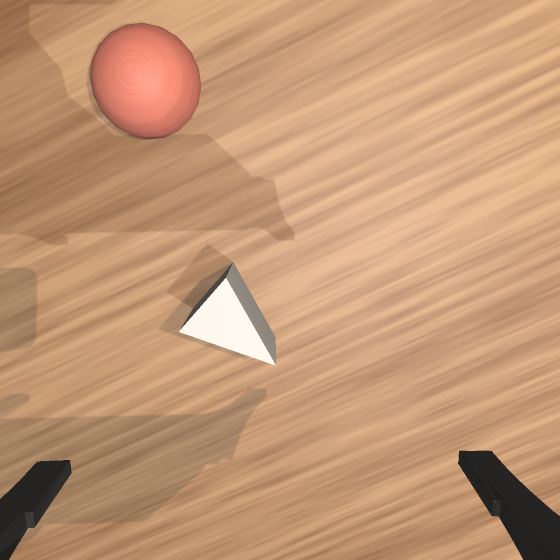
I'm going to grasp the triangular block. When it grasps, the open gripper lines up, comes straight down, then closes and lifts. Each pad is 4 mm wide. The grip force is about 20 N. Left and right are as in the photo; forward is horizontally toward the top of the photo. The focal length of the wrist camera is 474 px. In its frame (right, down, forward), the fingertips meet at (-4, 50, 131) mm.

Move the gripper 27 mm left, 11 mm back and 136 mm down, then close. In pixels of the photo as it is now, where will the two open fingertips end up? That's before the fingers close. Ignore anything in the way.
(126, 338) and (317, 334)

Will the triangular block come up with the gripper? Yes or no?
Yes

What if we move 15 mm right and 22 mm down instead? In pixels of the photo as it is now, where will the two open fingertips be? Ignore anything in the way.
(148, 423) and (478, 416)

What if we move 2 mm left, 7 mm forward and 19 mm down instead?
(89, 409) and (432, 401)
